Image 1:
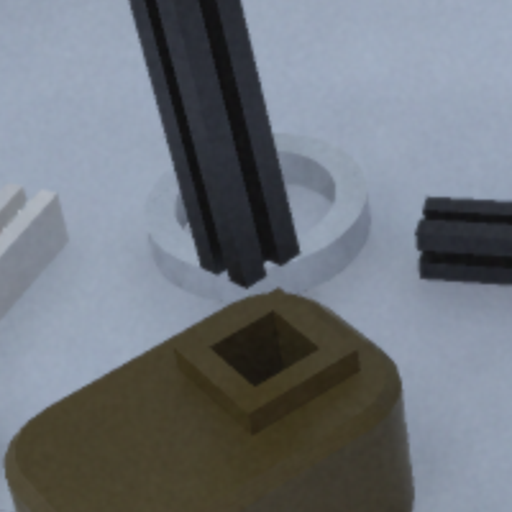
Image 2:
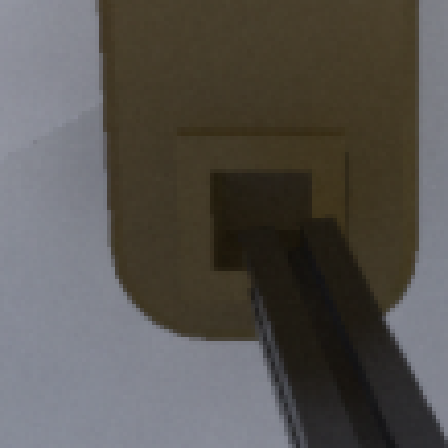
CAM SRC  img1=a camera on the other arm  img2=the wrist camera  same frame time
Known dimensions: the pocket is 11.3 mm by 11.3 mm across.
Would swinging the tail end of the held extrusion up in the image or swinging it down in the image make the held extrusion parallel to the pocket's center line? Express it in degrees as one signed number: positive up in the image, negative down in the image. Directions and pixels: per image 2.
0

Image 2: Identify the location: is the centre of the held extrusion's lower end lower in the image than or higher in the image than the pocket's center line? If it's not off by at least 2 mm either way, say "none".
lower

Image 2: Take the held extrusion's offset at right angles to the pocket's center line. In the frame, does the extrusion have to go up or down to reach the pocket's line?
It has to go up in the frame.

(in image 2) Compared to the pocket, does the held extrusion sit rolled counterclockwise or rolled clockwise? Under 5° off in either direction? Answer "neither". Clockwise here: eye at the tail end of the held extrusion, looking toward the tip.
counterclockwise

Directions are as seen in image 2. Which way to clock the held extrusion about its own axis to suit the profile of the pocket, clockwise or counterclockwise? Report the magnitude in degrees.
clockwise, 7°

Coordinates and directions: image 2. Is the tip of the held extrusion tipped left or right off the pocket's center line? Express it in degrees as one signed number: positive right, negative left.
-8
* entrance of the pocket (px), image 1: [264, 347]
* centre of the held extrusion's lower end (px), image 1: [250, 260]
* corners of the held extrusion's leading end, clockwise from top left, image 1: [200, 268], [254, 233], [300, 253], [247, 289]
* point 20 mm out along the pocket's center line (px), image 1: [244, 236]
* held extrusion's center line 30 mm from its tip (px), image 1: [202, 69]
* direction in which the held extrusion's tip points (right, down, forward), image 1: [0.20, 0.85, 0.49]
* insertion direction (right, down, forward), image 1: [0.13, 0.80, 0.59]
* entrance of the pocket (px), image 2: [261, 220]
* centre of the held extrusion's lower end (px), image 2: [293, 268]
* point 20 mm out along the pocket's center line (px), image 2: [250, 264]
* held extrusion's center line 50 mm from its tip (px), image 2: [349, 414]
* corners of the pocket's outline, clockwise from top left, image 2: [209, 169], [311, 169], [313, 270], [212, 270]
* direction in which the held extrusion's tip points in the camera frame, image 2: [-0.13, -0.39, 0.91]
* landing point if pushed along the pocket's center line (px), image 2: [297, 242]
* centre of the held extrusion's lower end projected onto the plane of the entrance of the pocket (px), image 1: [262, 326]
